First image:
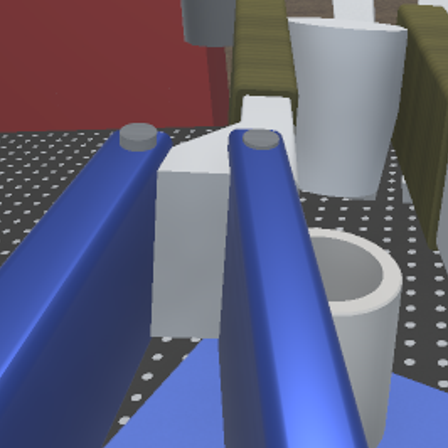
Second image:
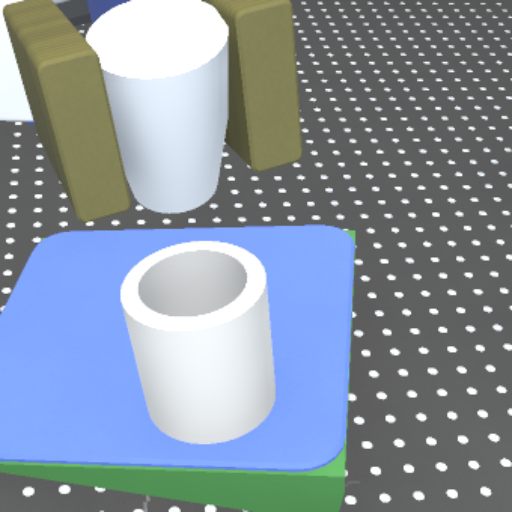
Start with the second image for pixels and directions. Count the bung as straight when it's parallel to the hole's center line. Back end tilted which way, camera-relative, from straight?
Toward the camera.
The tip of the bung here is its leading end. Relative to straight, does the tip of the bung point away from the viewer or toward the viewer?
away
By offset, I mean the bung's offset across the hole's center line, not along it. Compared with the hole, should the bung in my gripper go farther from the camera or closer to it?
It should go closer to the camera.
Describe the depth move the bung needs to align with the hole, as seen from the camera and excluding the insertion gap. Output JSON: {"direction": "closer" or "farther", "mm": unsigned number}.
{"direction": "closer", "mm": 5}
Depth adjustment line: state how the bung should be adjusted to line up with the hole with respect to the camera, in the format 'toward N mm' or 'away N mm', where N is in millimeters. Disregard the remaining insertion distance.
toward 5 mm
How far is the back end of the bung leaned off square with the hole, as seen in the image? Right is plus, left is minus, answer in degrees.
2°
